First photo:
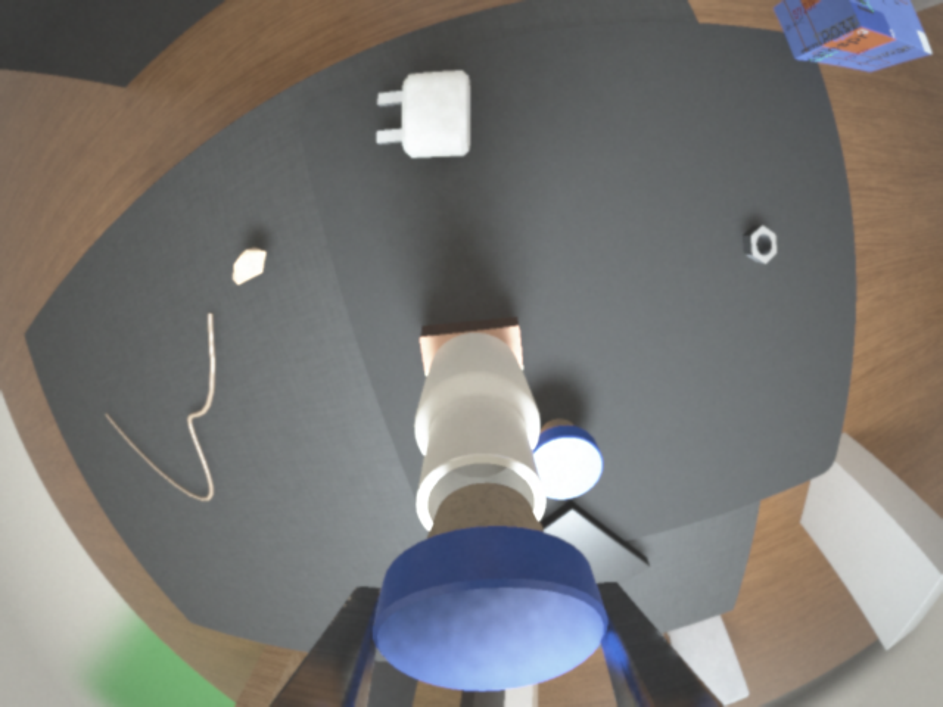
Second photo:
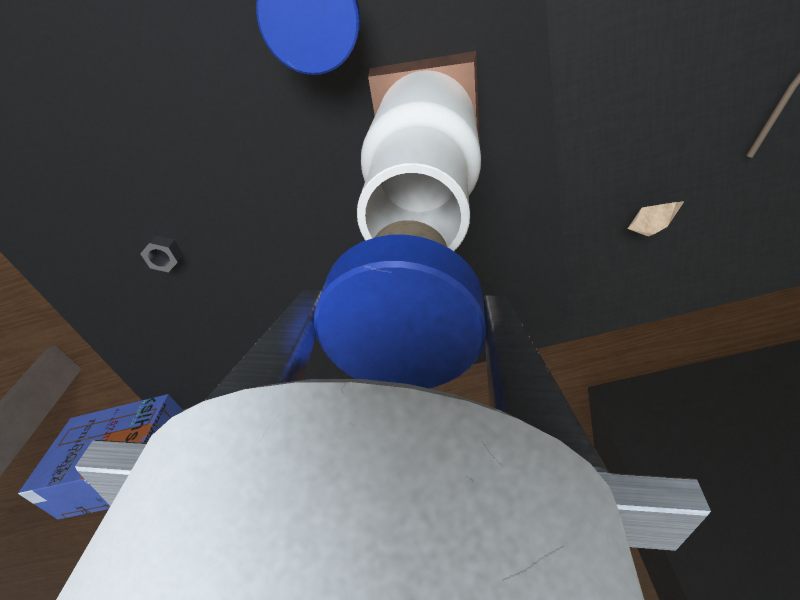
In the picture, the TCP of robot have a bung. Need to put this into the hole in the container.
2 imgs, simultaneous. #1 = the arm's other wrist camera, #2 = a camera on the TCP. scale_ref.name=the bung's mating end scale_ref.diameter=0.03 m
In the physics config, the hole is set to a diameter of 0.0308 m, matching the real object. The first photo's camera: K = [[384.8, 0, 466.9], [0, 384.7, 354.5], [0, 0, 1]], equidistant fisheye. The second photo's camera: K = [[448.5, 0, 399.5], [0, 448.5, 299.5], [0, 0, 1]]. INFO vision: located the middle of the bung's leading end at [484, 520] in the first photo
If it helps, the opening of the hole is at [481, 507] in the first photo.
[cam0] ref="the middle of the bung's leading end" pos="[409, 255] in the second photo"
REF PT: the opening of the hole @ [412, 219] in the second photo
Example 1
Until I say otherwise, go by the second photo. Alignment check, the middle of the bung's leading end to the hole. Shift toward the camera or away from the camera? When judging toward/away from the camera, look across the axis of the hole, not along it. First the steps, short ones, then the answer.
The second photo: leading end at [409, 255], hole at [412, 219]
The first photo: leading end at [484, 520], hole at [481, 507]
Let g be the gap along the axis, d the offset away from the second photo's camera, and s the offset to the right in the second photo
s ≈ 0.5 mm
In the second photo it looks 11.1 mm out along the axis: 0.46 g + 0.89 d = 11.1
In the first photo it looks 3.4 mm out along the axis: 0.65 g - 0.75 d - 0.14 s = 3.4
Solving: g = 12.4 mm, d = 6.1 mm
Answer: Toward
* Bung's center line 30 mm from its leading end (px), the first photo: [489, 621]
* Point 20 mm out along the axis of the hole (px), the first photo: [483, 559]
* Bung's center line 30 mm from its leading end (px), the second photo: [400, 318]
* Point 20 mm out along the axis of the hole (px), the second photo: [408, 251]
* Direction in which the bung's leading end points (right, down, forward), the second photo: [0.09, -0.61, 0.79]
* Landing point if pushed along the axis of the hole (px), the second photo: [411, 235]
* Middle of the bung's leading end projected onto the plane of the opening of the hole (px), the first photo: [482, 490]
